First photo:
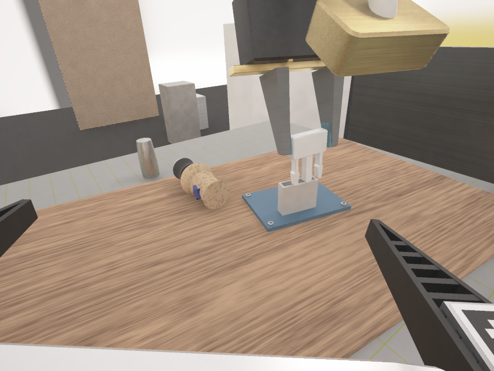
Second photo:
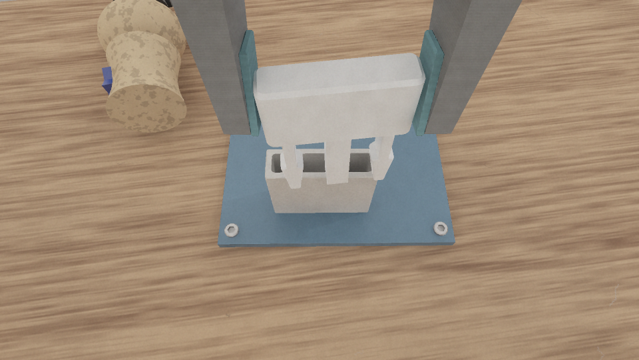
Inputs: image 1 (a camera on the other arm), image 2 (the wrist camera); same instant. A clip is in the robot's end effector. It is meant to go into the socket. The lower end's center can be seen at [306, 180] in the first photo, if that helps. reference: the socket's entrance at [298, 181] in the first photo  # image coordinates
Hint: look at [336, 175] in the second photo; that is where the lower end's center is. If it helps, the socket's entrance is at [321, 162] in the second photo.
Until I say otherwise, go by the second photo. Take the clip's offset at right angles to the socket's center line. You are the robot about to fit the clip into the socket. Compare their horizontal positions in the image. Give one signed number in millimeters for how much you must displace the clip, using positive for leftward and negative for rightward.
+5.2 mm
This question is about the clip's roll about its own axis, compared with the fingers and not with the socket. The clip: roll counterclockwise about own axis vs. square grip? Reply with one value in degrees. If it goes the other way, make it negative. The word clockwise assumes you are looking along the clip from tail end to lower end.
5
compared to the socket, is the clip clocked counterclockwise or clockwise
counterclockwise
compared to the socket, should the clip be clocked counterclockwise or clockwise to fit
clockwise
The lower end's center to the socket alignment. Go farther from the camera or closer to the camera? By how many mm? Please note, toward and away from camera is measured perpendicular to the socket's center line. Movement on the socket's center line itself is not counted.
6.4 mm farther
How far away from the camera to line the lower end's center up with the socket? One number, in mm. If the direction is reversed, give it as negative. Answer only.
6.4
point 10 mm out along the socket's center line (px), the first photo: [299, 172]
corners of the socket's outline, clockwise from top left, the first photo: [280, 183], [311, 176], [315, 179], [284, 186]
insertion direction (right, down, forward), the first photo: [0.03, 0.88, 0.48]
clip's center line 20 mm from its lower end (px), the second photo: [336, 141]
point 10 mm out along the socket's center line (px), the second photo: [321, 147]
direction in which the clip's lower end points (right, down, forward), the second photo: [0.03, 0.47, 0.88]
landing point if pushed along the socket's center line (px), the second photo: [335, 179]
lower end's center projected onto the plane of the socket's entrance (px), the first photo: [306, 183]
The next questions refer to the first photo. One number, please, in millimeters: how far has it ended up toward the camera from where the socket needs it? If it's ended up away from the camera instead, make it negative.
+3.0 mm
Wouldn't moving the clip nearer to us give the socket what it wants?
No
